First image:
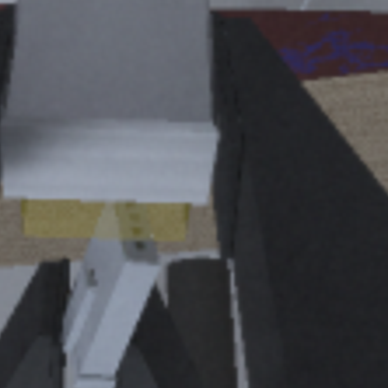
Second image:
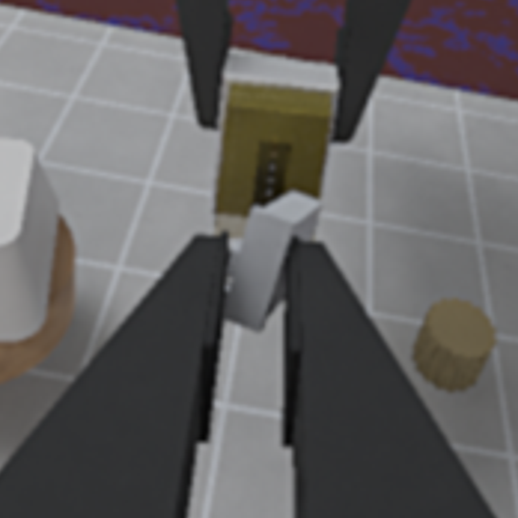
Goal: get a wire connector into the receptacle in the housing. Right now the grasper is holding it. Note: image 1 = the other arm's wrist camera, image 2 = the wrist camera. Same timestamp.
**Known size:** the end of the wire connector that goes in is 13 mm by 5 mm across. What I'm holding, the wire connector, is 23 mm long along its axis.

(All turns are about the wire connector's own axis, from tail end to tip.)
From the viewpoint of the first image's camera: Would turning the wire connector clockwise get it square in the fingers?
yes

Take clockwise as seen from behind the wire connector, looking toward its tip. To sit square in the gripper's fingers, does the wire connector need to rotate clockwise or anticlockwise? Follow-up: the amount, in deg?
13 degrees anticlockwise
